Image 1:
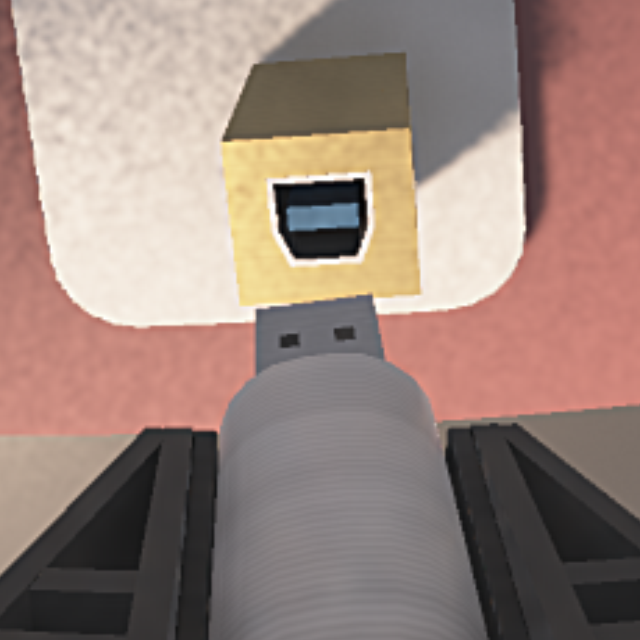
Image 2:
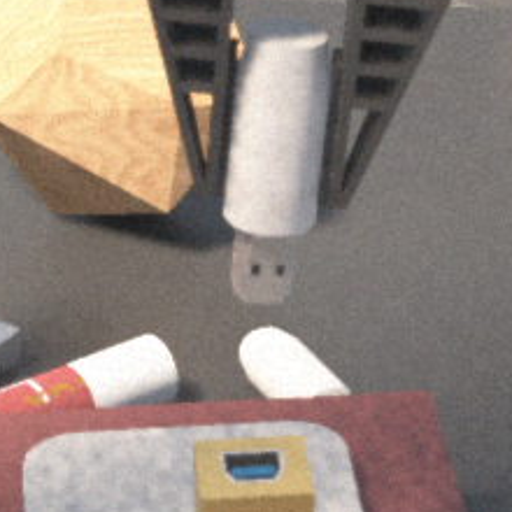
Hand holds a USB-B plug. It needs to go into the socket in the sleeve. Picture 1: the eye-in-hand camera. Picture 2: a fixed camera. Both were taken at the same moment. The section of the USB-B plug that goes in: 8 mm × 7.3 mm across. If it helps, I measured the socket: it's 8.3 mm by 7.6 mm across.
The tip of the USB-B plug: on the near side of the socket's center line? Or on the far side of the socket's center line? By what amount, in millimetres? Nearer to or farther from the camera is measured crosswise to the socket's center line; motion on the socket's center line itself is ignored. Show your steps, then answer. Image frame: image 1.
Image 1: tip at (320, 346), socket at (322, 220)
Image 2: tip at (261, 292), socket at (253, 466)
Let g be the gap along the axis, d the offset away from image 1's camera, and s the offset to the right in image 1
s ≈ 1.1 mm
In image 1 it looks 8.7 mm out along the axis: 0.37 g + 0.93 d - 0.01 s = 8.7
In image 2 it looks 25.2 mm out along the axis: 0.84 g - 0.55 d - 0.07 s = 25.2
Solving: g = 28.7 mm, d = -2.1 mm
So: near side, 2.1 mm
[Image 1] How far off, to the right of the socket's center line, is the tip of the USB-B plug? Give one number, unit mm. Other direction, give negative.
+1.1
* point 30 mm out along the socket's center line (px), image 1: (299, 377)
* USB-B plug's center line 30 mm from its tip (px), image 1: (345, 625)
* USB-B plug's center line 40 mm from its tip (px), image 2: (288, 36)
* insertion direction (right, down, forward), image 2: [-0.03, 0.84, 0.55]
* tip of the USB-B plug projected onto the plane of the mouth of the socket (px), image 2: (261, 459)
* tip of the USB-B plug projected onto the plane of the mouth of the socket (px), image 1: (337, 201)
